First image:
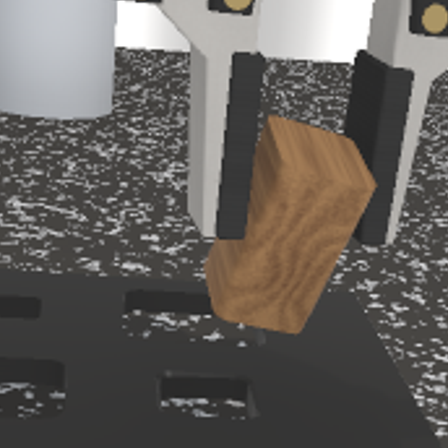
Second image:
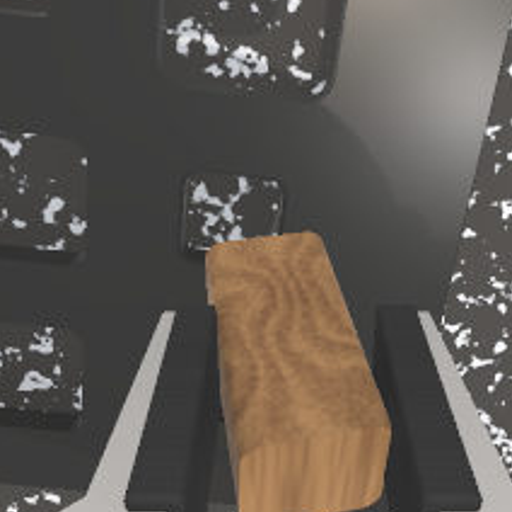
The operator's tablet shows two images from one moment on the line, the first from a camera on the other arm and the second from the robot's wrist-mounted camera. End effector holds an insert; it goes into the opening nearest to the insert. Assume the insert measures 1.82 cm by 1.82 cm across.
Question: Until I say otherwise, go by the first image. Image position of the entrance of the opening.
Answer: [207, 393]
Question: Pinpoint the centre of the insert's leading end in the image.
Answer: [252, 297]
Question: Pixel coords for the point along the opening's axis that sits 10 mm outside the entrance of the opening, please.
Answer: [212, 348]
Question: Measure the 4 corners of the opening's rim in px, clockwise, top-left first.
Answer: [158, 372], [247, 376], [259, 417], [162, 413]
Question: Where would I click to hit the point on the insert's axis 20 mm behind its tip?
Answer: [292, 214]
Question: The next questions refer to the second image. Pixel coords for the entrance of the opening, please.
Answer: [230, 222]
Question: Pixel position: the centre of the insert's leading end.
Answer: [264, 279]
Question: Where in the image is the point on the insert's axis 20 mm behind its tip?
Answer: [290, 385]
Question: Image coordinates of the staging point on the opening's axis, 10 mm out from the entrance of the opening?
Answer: [226, 245]
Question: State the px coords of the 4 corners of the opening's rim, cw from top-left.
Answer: [185, 171], [285, 182], [273, 270], [178, 260]
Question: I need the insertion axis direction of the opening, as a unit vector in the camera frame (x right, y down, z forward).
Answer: [0.00, -0.34, 0.94]
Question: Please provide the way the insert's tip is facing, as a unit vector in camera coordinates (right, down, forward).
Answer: [-0.20, -0.59, 0.78]
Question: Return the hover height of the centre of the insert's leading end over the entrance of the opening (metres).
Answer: 0.0210 m
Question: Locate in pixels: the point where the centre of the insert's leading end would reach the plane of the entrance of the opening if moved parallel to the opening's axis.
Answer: [266, 224]
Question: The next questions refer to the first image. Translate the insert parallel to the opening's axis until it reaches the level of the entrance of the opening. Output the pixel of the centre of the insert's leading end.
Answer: [241, 394]
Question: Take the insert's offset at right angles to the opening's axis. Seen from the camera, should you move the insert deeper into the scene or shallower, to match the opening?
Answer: Shallower
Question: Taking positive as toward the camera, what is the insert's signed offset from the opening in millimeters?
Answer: -1.3 mm
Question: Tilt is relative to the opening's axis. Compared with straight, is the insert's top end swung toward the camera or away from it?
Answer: The top end is swung toward the camera.
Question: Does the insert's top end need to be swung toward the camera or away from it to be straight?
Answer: The top end needs to be swung away from the camera.
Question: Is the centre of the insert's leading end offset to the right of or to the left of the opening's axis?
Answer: Right
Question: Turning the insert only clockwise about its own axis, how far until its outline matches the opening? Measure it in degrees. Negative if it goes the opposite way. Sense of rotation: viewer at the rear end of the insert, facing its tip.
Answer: 7
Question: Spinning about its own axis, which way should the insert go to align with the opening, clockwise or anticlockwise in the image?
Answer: It should go clockwise.
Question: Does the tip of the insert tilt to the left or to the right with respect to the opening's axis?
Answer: Left
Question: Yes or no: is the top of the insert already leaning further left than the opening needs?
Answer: no
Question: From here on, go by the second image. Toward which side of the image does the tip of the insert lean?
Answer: Left
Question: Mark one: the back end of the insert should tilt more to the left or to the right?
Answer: left
